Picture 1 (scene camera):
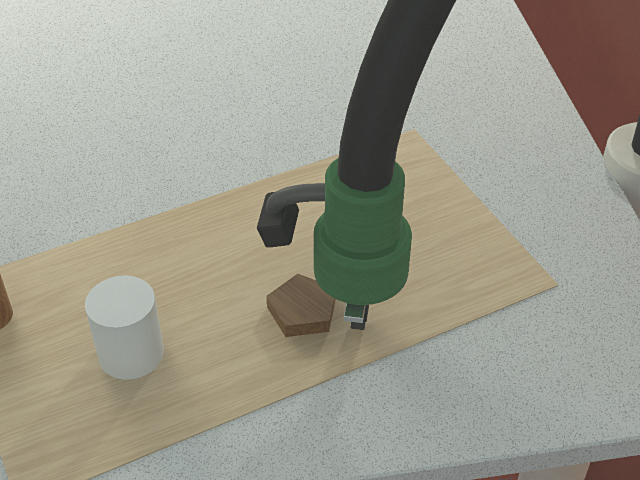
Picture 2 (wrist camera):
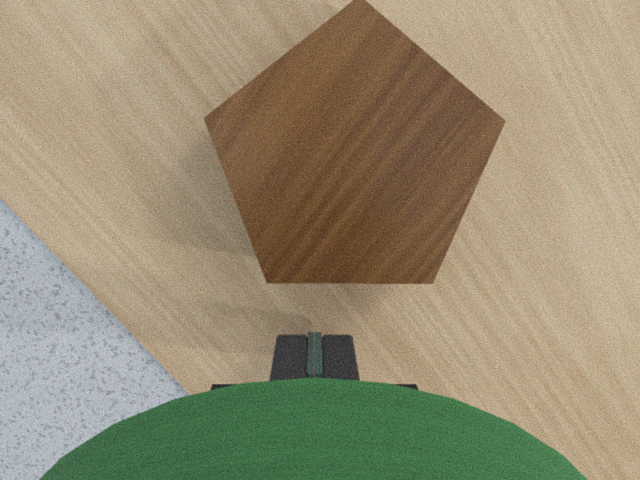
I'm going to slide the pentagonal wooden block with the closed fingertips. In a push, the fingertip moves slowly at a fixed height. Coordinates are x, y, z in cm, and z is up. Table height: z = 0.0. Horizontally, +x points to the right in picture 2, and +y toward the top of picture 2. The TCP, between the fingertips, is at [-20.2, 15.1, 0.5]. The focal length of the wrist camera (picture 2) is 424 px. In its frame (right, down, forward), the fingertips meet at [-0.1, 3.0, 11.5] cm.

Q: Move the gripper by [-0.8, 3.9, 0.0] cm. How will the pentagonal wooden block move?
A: It slides, and turns clockwise by about 15° (seen from above).
